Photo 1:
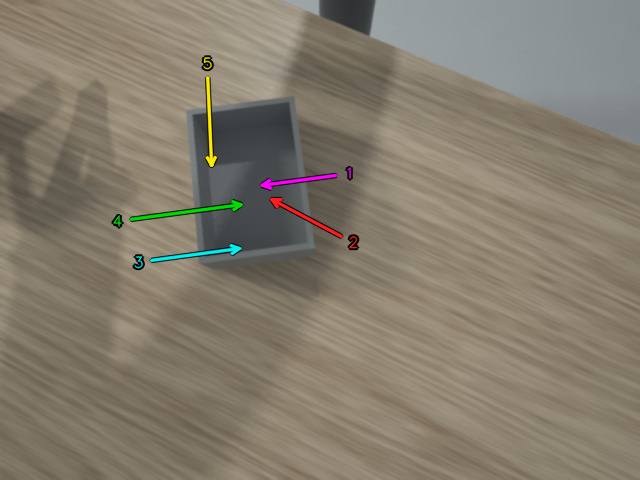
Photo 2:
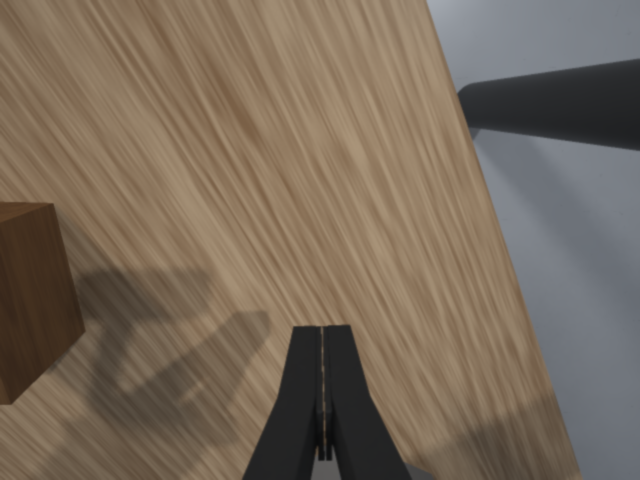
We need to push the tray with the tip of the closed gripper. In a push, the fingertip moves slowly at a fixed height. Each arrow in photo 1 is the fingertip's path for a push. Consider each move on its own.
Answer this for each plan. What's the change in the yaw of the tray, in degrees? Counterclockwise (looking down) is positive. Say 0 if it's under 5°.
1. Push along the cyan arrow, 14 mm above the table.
24
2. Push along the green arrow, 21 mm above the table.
22
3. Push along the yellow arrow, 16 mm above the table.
24
